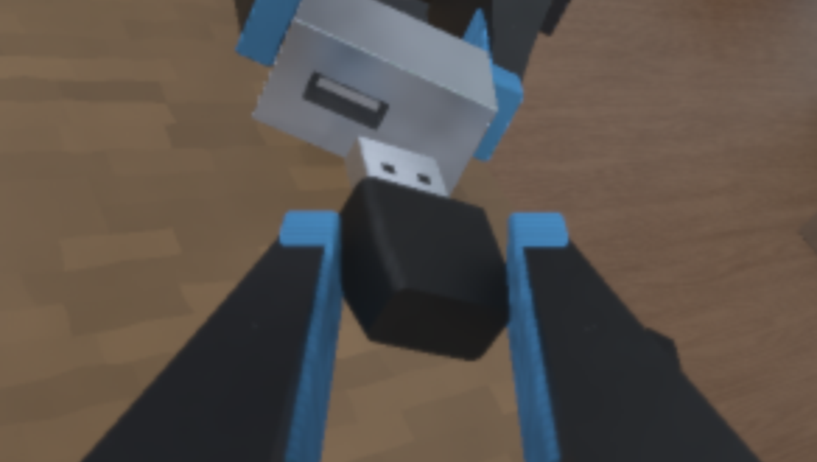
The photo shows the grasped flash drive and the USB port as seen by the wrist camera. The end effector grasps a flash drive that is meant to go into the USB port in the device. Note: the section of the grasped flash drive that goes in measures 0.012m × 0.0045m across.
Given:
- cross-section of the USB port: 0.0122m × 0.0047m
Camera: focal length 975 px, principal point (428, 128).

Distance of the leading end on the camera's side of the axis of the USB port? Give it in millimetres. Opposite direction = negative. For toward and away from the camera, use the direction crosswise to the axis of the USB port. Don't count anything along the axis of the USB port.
-1.6
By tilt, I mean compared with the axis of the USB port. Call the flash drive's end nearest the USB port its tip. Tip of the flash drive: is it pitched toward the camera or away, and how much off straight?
Toward, 12°
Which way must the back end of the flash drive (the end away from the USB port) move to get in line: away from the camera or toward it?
Toward it
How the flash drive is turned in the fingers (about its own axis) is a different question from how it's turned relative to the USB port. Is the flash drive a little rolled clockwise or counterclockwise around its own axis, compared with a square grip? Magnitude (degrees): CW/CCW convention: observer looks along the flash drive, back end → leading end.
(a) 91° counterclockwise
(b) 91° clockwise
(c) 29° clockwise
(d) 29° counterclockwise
c
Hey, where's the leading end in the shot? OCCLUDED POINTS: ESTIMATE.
(390, 159)
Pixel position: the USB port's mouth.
(345, 101)
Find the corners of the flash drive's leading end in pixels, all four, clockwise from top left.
(358, 134), (436, 158), (420, 182), (342, 160)
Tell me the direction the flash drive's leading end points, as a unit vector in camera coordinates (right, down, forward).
[-0.22, -0.60, 0.77]
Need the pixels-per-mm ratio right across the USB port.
6.9
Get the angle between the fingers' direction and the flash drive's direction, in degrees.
19°
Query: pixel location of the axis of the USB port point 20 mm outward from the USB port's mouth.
(333, 159)
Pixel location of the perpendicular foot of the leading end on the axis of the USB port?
(337, 141)
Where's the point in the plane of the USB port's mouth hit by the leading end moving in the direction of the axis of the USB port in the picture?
(393, 117)
